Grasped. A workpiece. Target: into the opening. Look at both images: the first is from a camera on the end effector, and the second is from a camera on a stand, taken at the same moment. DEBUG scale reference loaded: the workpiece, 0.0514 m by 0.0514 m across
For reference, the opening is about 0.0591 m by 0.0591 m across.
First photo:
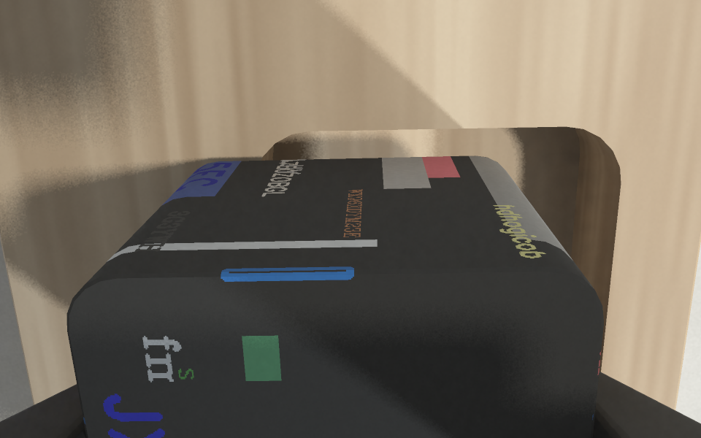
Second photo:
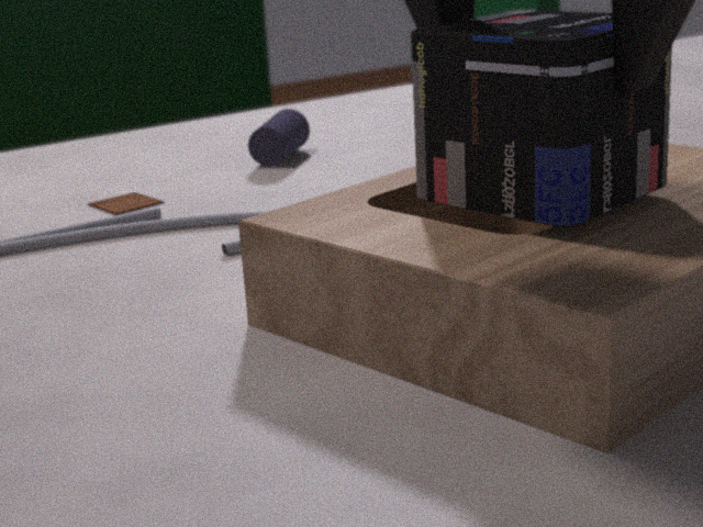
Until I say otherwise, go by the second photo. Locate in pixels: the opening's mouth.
[500, 194]
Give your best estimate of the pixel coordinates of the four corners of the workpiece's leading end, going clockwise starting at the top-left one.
[408, 198], [520, 159], [675, 182], [567, 229]
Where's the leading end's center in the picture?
[541, 190]
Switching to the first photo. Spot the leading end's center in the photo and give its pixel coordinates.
[350, 308]
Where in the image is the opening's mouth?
[433, 299]
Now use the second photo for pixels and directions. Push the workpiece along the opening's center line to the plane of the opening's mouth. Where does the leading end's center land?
[541, 202]
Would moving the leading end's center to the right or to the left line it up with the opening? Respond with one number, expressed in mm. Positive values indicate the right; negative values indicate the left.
-11
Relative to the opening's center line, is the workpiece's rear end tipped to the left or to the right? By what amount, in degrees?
0°
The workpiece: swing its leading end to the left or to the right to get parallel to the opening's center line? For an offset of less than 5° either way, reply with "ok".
ok
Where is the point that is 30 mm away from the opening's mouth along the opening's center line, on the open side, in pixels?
[499, 88]
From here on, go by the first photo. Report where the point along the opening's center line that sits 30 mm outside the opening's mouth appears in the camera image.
[454, 400]
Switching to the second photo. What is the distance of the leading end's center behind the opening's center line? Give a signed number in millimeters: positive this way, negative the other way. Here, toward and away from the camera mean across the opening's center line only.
-9
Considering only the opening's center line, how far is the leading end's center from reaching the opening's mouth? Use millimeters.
3 mm
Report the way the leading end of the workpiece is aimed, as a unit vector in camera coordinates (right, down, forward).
[0.06, 0.94, 0.32]
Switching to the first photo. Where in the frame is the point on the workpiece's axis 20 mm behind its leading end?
[346, 372]
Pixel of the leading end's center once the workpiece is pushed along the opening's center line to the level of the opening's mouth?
[351, 299]
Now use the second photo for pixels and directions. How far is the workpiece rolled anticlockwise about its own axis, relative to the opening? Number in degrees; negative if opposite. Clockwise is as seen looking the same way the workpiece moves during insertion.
0
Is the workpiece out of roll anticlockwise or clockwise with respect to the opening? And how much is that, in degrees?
0°
